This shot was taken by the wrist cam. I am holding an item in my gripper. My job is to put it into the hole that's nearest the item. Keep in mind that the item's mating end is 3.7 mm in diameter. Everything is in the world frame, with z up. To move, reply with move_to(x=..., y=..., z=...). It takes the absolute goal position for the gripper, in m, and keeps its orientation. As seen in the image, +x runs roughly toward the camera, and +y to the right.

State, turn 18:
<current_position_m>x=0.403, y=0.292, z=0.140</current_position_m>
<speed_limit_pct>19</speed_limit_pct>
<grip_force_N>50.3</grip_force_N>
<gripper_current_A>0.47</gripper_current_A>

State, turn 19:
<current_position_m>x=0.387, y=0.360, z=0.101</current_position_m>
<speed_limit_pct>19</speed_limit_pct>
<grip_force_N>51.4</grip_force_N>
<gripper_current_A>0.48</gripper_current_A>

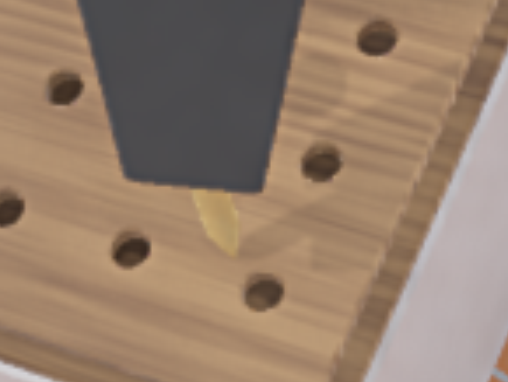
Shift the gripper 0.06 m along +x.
move_to(x=0.447, y=0.360, z=0.101)
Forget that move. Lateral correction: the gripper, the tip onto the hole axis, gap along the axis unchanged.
move_to(x=0.392, y=0.362, z=0.101)
